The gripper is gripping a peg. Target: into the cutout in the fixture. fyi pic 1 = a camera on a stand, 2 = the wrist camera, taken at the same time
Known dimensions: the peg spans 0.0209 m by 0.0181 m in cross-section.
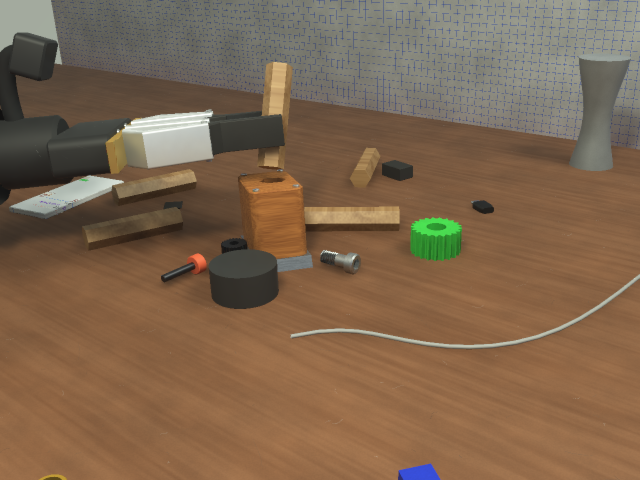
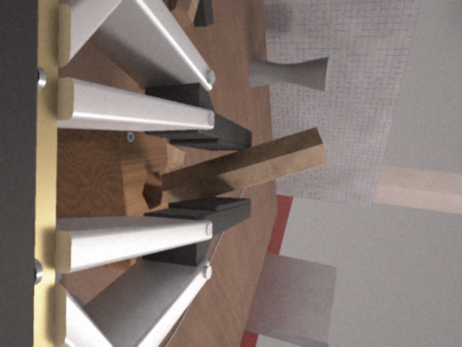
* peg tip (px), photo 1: (270, 167)
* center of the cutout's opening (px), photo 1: (272, 180)
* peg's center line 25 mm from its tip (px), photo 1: (273, 136)
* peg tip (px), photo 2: (169, 191)
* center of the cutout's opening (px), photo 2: (154, 189)
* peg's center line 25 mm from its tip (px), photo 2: (214, 178)
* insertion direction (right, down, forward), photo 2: [-0.94, -0.01, 0.34]
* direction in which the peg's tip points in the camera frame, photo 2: [-0.95, 0.28, 0.16]
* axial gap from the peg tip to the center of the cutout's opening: 10 mm
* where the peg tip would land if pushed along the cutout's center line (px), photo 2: (153, 190)
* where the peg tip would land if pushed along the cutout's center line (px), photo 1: (271, 180)
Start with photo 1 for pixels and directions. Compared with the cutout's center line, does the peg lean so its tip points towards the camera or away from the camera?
towards
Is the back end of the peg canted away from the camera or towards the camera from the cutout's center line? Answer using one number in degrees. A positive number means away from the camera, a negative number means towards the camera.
18
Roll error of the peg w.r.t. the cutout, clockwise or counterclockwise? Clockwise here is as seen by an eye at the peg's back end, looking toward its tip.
clockwise
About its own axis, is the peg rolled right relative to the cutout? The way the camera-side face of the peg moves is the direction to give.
no
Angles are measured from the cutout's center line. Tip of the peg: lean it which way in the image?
Right
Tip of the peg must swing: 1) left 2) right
2
